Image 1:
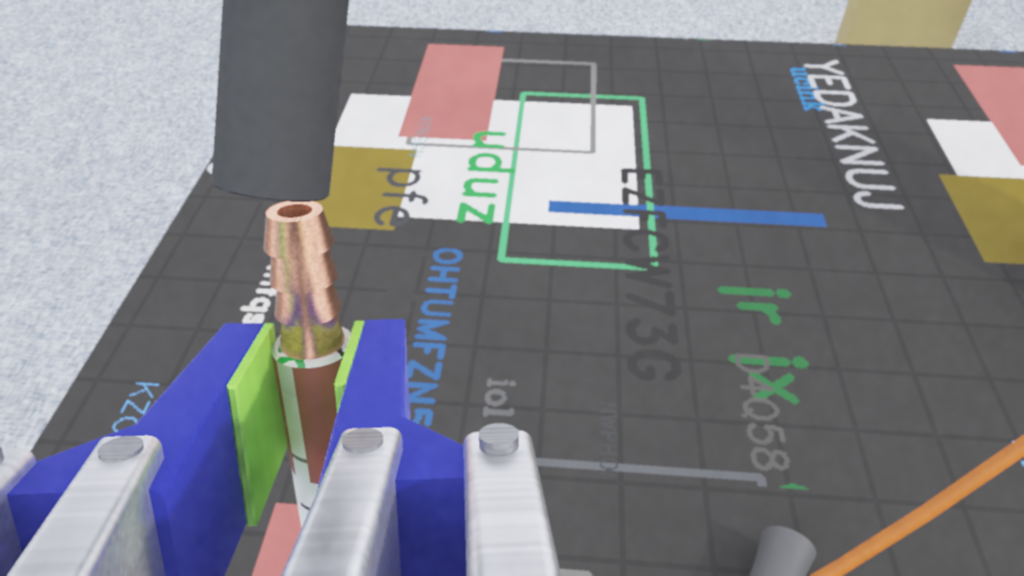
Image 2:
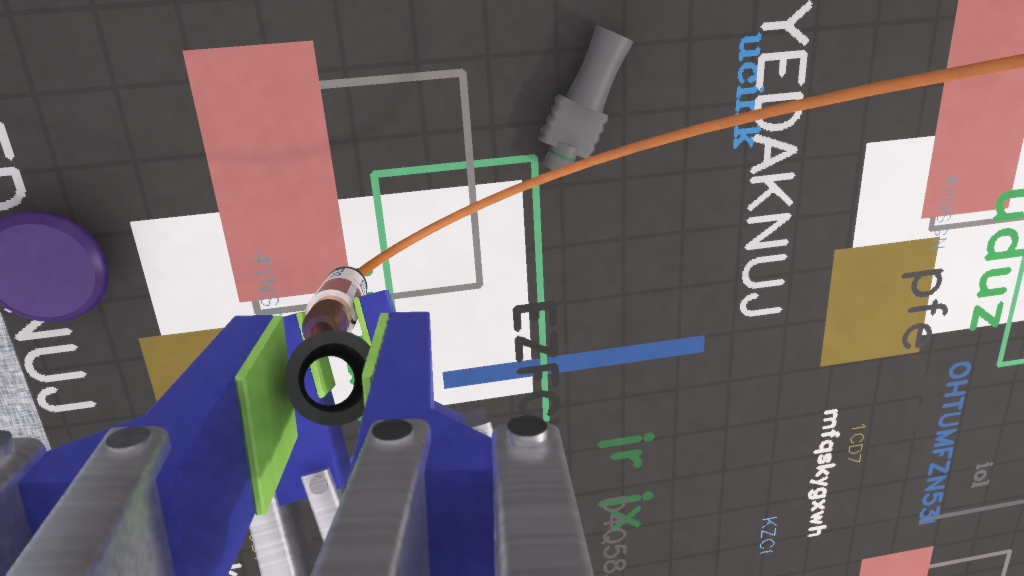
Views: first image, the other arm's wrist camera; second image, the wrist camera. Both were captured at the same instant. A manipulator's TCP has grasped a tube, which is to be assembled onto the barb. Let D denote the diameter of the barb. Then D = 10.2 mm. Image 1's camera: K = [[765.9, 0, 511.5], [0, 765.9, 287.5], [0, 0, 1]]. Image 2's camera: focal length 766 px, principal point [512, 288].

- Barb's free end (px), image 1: [294, 210]
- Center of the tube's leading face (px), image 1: [271, 189]
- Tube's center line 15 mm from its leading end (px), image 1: [281, 72]
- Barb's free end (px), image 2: [322, 332]
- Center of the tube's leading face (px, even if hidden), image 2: [329, 380]
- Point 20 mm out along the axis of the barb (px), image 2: [311, 352]
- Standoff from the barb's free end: 7.0 mm
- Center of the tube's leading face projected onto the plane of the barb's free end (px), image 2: [332, 372]
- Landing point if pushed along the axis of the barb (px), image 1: [279, 238]
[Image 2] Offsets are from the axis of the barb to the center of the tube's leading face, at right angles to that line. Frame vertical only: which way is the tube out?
Toward the bottom
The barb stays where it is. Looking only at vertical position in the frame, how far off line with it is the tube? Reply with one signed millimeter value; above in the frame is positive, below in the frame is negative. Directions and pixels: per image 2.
-9.3 mm
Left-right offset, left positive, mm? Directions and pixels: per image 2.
-2.0 mm
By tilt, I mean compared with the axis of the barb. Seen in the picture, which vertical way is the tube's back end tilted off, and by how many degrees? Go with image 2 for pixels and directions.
Up, 15°
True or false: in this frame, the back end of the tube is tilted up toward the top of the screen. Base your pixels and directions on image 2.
True
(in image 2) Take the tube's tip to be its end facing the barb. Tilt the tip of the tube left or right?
Right
